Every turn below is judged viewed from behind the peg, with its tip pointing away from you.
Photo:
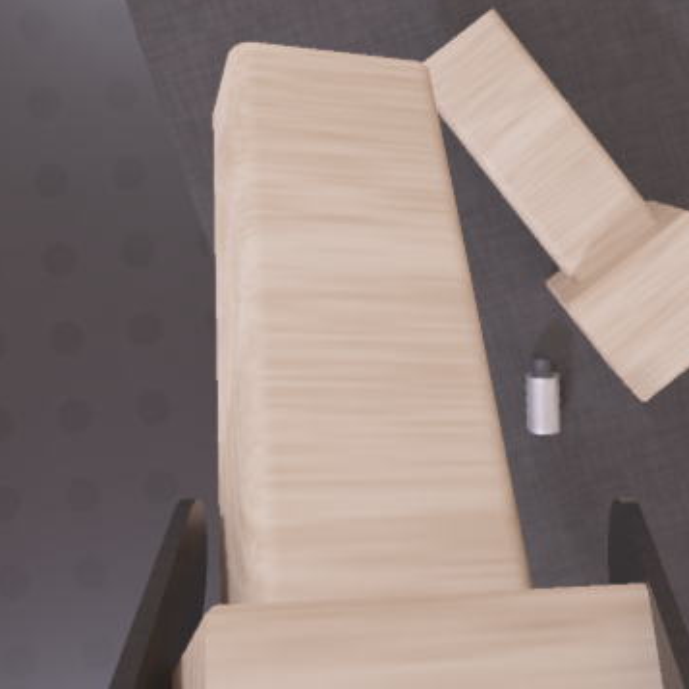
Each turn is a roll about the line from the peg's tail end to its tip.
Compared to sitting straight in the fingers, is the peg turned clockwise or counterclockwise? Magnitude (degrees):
clockwise, 17.6 degrees
